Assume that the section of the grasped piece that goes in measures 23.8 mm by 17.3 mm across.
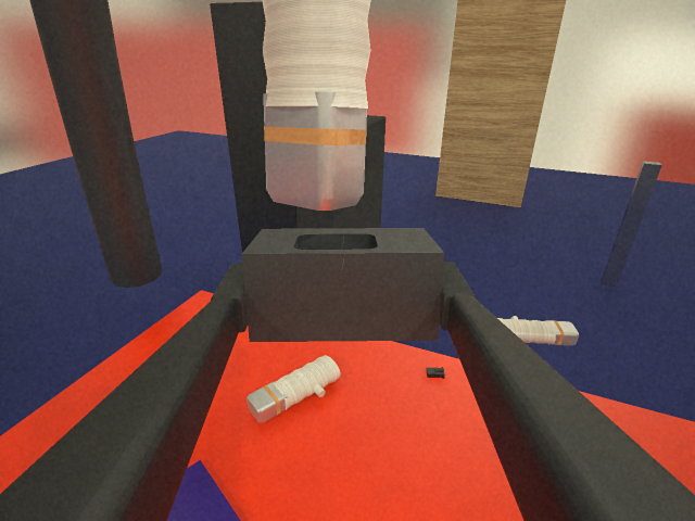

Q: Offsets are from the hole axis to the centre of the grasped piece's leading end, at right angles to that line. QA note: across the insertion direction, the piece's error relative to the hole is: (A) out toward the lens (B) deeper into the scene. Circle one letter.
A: A
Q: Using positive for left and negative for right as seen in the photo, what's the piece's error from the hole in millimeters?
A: +6.0 mm
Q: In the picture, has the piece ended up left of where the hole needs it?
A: Yes
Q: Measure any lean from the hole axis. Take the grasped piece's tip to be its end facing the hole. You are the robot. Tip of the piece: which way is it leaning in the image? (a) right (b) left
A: b
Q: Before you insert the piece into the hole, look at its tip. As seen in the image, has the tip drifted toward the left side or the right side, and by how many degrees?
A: The left side, 2 degrees
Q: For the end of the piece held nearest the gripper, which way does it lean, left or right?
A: right
